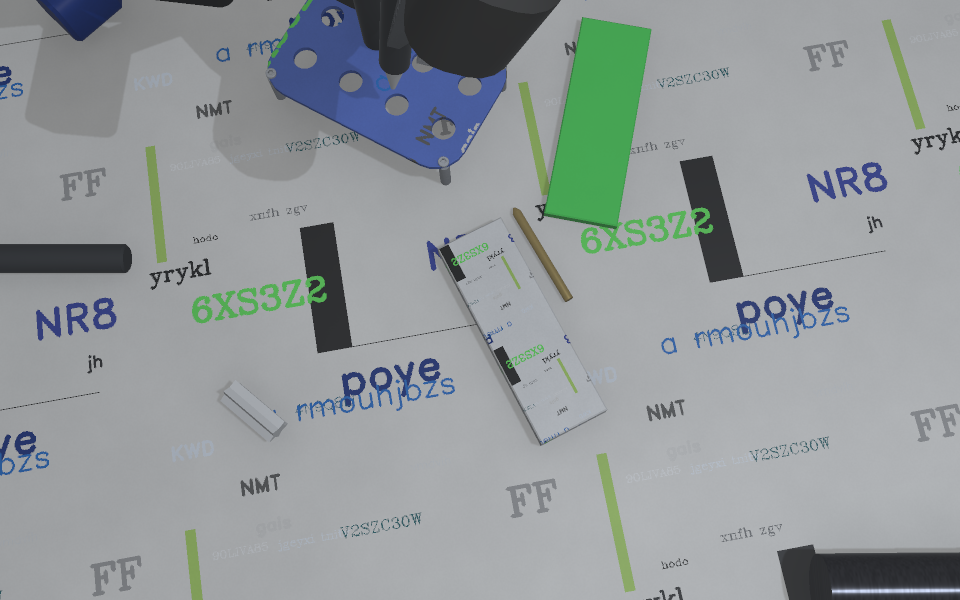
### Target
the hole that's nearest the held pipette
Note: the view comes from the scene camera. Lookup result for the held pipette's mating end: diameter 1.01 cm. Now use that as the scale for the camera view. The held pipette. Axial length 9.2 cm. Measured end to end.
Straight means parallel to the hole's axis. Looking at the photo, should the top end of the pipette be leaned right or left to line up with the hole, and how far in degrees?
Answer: Left, 7.4°

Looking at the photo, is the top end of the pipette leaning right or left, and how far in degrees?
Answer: Right, 7.4°

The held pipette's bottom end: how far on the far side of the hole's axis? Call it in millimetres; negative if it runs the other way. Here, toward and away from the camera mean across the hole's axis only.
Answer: -0.3

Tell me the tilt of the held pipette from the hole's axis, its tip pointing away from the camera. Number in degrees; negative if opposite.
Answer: -0.1

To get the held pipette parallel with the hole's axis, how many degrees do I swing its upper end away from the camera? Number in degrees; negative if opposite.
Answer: -0.1

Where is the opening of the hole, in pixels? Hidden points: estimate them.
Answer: (396, 104)

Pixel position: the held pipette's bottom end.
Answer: (393, 87)

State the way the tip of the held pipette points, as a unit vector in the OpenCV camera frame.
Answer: [-0.11, 0.28, 0.95]

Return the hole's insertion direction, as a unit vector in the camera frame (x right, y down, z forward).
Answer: [0.01, 0.25, 0.97]

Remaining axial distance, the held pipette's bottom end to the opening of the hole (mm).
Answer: 17.0 mm

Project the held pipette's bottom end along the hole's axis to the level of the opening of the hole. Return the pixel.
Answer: (396, 105)
